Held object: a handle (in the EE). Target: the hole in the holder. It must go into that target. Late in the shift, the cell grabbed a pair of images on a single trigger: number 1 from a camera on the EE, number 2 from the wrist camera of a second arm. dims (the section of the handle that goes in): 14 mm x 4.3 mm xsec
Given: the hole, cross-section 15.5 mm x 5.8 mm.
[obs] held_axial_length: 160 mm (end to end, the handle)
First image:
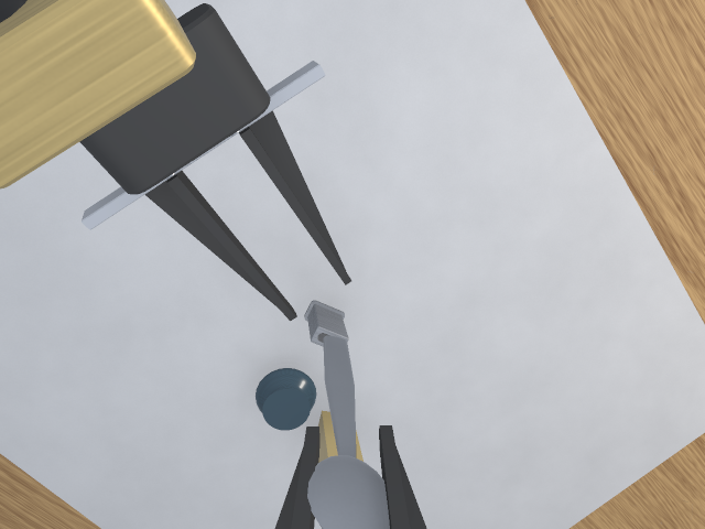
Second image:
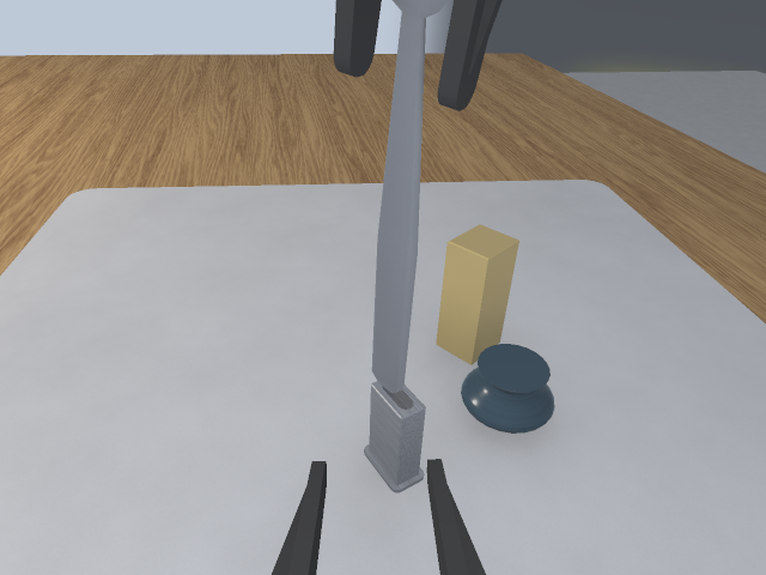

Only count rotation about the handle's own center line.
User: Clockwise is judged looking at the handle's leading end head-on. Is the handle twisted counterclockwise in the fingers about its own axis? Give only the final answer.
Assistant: Yes
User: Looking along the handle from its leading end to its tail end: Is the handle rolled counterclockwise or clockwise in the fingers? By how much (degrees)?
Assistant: Counterclockwise, 15 degrees
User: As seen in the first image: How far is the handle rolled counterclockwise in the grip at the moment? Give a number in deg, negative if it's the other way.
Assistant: -15
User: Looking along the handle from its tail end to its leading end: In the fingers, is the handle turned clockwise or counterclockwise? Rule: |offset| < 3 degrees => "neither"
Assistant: Clockwise
